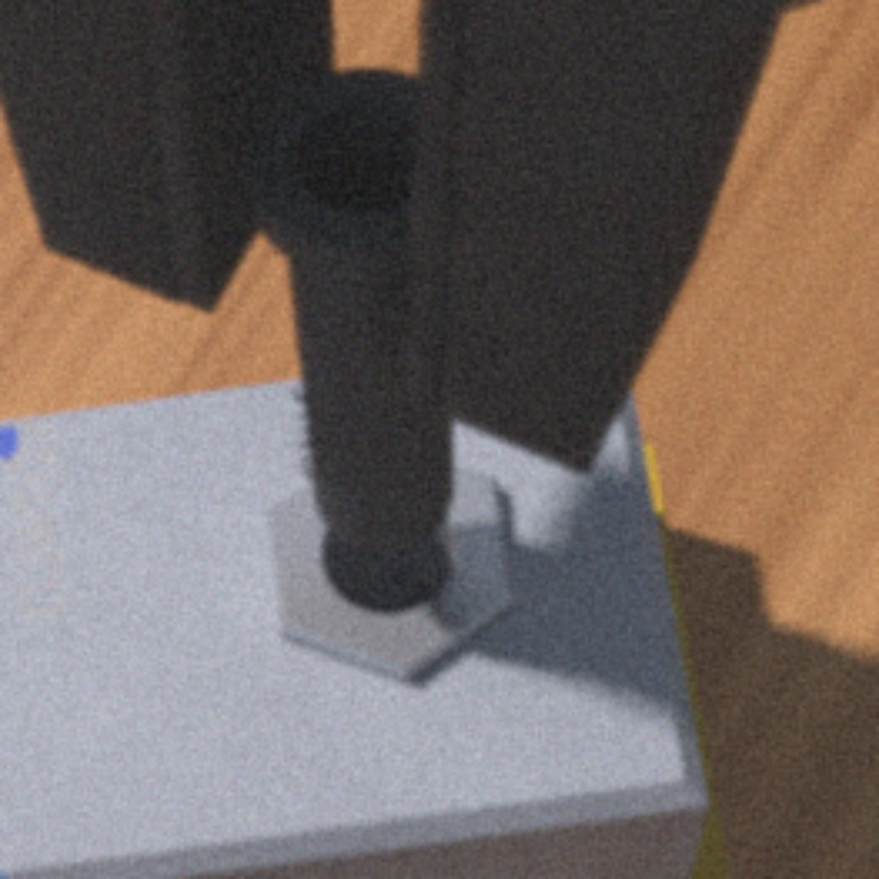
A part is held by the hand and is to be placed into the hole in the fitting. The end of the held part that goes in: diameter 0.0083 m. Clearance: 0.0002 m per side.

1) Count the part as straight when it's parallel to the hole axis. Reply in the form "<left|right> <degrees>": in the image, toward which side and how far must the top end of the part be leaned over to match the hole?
left 2
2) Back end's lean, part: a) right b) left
a
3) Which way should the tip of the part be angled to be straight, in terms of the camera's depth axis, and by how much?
Away from the camera, 6°
